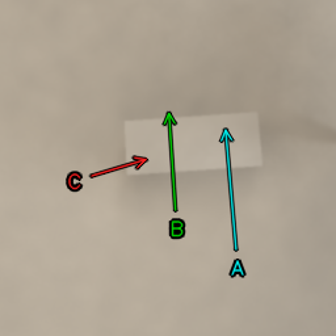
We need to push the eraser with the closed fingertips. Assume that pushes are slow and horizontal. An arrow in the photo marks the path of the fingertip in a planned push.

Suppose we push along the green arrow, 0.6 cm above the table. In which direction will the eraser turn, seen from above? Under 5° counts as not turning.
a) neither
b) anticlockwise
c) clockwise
c
